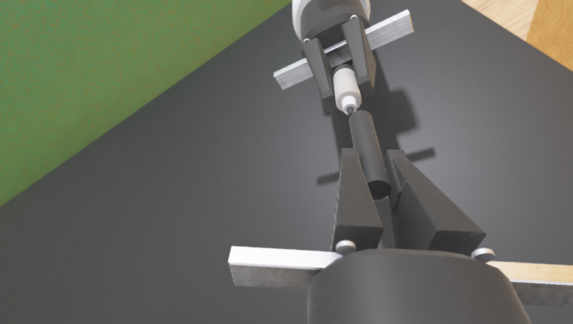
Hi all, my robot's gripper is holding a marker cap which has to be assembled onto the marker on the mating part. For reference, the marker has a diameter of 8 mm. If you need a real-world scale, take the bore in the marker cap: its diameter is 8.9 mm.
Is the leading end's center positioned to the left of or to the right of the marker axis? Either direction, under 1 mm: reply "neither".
Right
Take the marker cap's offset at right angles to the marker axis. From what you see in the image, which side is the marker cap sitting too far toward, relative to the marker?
The right
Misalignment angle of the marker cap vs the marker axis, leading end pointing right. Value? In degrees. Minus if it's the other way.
0
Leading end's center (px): [360, 119]
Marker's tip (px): [351, 114]
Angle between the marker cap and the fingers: 0 degrees
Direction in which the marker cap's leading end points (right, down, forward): [0.07, -0.66, 0.75]
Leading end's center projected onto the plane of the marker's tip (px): [358, 113]
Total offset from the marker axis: 4 mm
